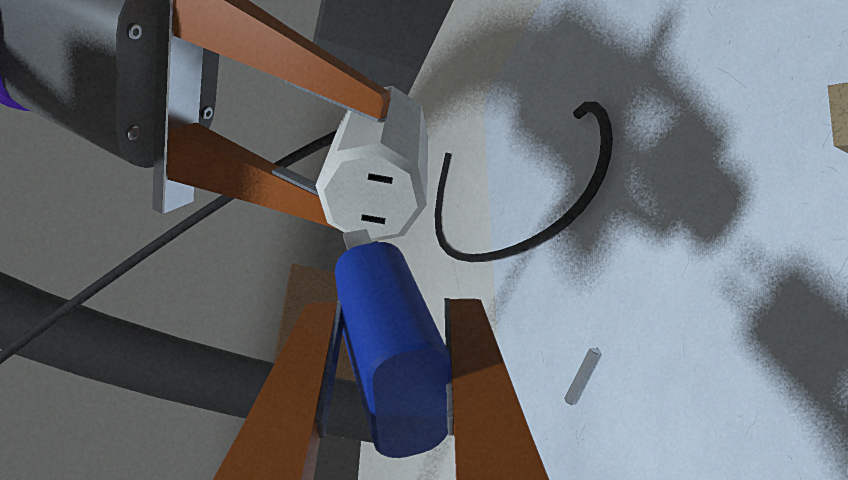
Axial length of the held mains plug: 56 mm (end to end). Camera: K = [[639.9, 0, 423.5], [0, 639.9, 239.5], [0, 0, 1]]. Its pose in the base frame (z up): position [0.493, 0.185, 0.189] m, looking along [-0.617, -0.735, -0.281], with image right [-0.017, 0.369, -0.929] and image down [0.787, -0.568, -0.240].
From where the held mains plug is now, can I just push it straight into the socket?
Not yet. Swing the held mains plug's tail end 17 deg left, pivoting on its tip. Turn it 13 deg clockwise, as seen from its tail end. Shift the held mains plug 3 mm right and 10 mm closer to the camera. Then push it straight in.
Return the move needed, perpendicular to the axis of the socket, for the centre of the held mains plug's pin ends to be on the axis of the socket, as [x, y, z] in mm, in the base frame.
[-3.5, 9.4, -1.1]
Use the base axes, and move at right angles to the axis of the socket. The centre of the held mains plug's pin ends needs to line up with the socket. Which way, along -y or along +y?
+y
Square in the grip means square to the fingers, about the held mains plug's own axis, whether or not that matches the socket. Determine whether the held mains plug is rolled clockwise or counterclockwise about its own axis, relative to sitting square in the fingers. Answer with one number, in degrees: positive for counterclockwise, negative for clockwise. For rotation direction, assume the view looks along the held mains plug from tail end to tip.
-1
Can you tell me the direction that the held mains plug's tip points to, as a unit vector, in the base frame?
[-0.90, -0.40, 0.16]
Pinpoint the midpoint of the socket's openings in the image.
[376, 199]
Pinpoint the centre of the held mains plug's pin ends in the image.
[356, 252]
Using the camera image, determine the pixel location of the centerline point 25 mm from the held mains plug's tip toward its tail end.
[377, 310]
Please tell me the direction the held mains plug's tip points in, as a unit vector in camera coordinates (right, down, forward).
[-0.28, -0.52, 0.81]
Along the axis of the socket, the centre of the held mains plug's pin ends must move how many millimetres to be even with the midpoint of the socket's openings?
14 mm
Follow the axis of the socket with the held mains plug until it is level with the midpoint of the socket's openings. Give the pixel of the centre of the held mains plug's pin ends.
[362, 227]
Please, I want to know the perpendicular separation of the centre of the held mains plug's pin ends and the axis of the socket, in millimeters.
10
